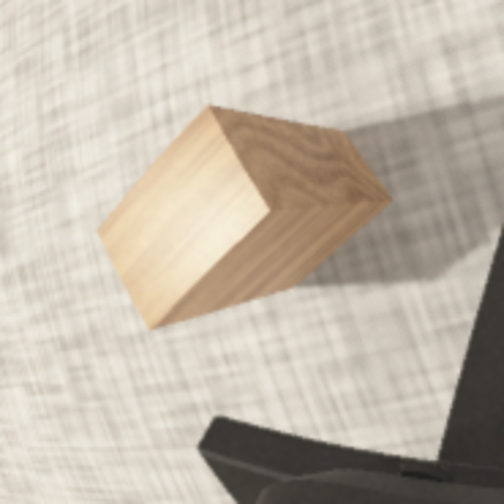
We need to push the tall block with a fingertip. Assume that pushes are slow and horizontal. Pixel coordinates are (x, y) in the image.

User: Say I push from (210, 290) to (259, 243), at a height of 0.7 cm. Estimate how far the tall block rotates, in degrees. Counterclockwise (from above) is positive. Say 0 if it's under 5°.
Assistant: 0
